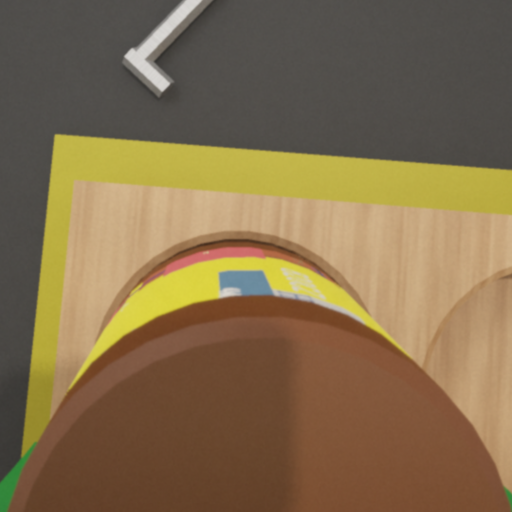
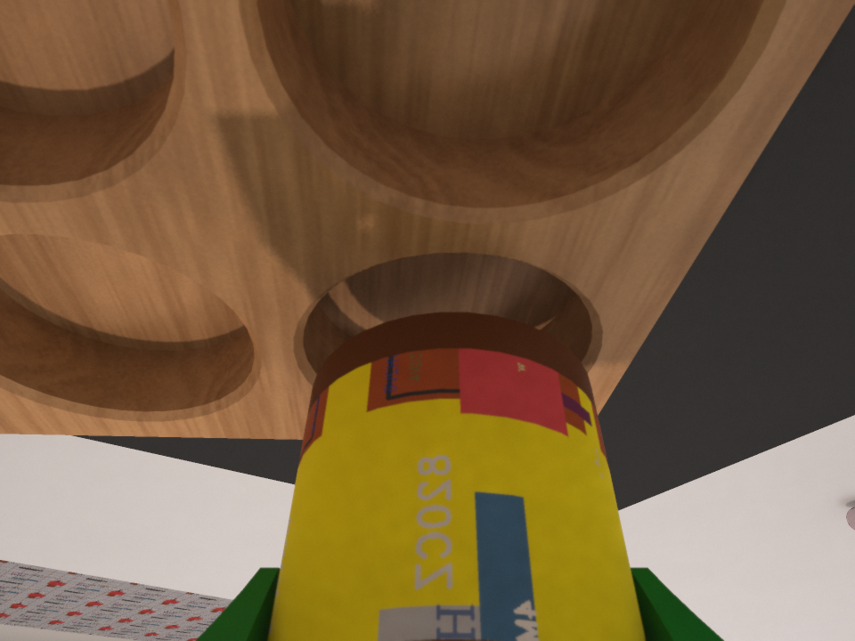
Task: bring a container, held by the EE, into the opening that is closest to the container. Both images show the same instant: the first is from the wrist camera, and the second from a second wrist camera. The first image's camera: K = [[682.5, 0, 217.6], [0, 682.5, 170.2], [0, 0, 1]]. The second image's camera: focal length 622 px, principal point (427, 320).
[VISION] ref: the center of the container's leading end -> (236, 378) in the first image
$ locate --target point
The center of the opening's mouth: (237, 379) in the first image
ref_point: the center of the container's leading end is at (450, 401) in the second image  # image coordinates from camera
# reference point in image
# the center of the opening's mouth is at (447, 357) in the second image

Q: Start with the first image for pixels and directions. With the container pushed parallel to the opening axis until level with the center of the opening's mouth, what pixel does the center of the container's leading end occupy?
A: (236, 369)
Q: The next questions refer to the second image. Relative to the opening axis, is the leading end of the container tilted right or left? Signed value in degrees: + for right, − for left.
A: 1.4
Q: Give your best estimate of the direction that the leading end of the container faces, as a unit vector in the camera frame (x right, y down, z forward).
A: [0.01, -0.72, 0.69]
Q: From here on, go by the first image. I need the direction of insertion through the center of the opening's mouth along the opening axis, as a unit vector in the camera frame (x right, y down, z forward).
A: [0.02, 0.09, 1.00]
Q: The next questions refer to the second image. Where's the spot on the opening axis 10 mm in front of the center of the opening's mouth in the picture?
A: (449, 393)
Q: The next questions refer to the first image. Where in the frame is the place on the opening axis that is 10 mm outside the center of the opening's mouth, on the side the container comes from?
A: (238, 388)
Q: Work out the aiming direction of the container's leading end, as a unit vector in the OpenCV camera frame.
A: [-0.01, -0.02, 1.00]
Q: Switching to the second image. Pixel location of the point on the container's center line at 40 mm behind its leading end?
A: (453, 577)
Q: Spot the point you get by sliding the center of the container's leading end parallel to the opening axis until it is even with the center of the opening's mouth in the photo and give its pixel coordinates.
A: (449, 362)
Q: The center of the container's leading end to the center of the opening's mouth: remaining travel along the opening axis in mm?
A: 10.6 mm
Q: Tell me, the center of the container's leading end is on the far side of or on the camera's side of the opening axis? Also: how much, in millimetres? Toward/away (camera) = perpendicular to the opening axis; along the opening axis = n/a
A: Far side, 2.4 mm
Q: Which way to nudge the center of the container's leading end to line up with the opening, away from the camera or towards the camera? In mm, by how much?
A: Towards, 2.4 mm
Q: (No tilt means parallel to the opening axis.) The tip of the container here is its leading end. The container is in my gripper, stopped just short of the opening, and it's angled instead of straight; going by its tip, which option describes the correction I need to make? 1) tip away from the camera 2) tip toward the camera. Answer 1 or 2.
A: 2
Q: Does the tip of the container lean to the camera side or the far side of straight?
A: It leans to the far side, by 6.7°.
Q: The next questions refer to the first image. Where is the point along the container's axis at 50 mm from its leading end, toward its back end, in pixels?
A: (249, 484)
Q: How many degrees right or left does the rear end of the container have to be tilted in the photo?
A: 1.8° left.
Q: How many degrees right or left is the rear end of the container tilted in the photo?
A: 1.8° right.
